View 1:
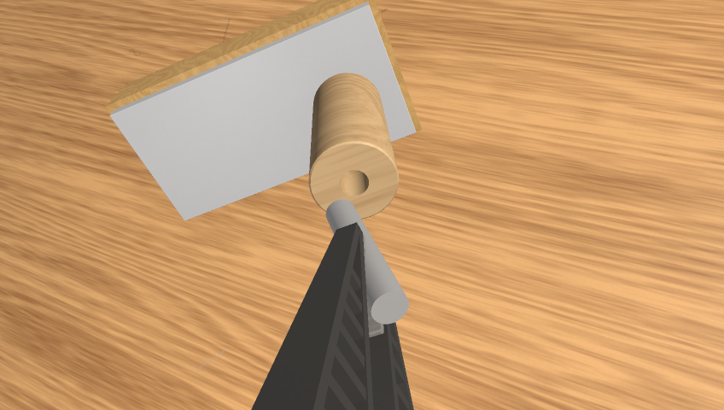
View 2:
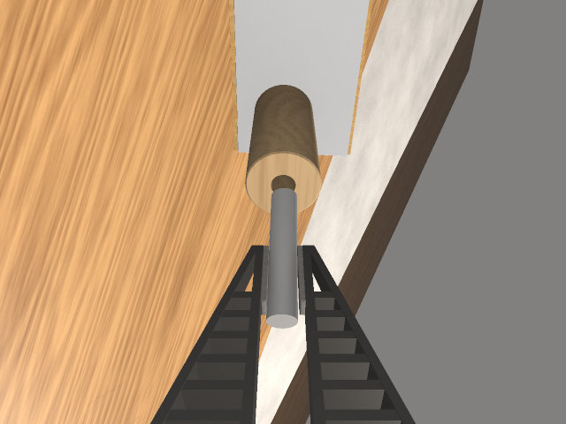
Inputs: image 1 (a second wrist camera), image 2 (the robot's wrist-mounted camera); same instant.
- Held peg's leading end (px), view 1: (340, 212)
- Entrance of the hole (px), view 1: (354, 183)
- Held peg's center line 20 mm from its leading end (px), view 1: (367, 264)
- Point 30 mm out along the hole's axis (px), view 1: (361, 267)
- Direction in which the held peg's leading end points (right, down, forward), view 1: [-0.27, -0.44, 0.85]
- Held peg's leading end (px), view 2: (284, 196)
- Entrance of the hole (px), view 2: (283, 185)
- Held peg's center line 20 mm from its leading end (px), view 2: (282, 266)
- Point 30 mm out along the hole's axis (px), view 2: (282, 263)
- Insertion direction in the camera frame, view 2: [0.00, -0.60, 0.80]
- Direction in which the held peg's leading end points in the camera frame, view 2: [0.02, -0.77, 0.64]
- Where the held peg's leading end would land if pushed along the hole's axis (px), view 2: (284, 174)
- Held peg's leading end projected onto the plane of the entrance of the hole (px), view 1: (339, 188)
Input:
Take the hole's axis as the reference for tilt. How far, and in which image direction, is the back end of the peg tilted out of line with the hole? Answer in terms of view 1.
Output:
13° to the right
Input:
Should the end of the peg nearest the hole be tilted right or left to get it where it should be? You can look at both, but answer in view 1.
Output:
right
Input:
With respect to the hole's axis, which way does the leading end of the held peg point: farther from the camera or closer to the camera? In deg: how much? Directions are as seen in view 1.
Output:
4 deg farther
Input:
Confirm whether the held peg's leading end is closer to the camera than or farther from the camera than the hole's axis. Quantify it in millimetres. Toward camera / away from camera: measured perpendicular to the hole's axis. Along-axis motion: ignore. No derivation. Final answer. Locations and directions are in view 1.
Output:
1.0 mm farther
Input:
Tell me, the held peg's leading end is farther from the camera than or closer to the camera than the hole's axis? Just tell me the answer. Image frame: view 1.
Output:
Farther
